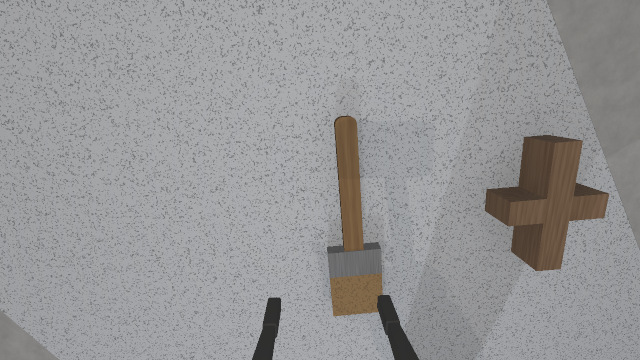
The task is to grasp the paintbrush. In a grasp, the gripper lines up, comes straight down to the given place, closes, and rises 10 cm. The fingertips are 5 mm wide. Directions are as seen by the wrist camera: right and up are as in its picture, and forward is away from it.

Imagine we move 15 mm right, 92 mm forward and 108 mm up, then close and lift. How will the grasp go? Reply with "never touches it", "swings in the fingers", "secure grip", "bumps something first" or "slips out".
secure grip

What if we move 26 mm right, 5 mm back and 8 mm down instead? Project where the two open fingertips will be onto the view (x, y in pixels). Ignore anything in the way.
(332, 324) and (431, 322)

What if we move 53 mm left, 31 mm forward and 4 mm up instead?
(203, 276) and (283, 275)

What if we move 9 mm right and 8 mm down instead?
(297, 319) and (393, 317)

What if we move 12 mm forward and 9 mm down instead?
(284, 310) and (372, 308)
